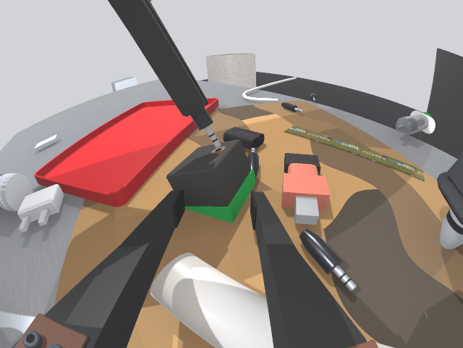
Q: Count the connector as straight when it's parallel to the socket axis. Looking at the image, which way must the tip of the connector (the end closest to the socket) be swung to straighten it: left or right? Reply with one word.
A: left
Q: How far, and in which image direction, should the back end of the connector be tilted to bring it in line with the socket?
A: 8° to the right
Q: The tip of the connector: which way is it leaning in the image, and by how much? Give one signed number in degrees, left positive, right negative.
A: -8°
